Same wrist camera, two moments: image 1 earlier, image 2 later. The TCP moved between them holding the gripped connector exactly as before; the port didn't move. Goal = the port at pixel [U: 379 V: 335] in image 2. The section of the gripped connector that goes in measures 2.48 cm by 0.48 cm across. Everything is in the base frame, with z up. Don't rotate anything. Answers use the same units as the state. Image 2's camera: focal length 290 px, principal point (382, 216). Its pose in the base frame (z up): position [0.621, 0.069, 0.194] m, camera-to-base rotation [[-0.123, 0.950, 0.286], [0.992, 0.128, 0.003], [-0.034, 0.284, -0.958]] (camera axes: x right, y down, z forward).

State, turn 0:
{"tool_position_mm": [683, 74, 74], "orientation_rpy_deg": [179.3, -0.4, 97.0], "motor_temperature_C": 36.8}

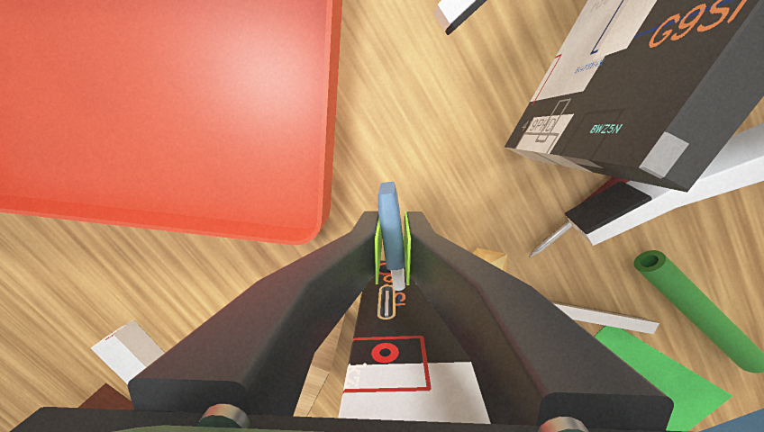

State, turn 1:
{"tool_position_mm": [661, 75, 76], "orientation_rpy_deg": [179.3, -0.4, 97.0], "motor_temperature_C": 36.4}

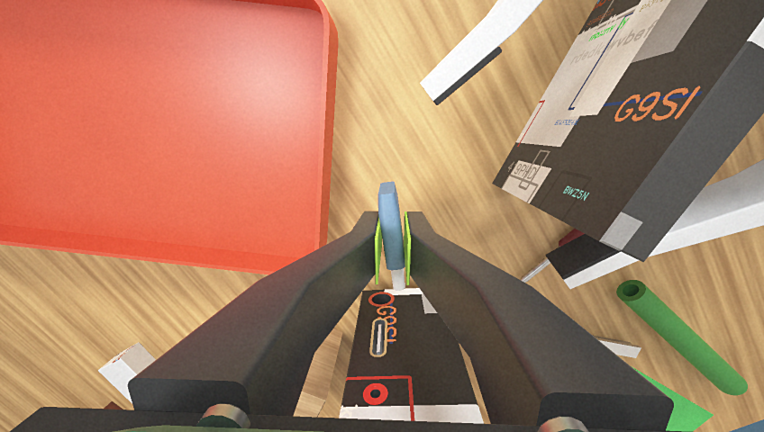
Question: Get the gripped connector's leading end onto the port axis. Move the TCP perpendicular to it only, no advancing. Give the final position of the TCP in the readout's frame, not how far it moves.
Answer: [663, 64, 71]
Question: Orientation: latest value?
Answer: [179.3, -0.4, 97.0]
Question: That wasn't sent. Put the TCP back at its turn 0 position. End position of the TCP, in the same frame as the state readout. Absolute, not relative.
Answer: [683, 74, 74]
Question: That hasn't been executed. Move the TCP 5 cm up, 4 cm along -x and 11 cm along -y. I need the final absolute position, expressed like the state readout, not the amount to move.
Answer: [621, -35, 126]
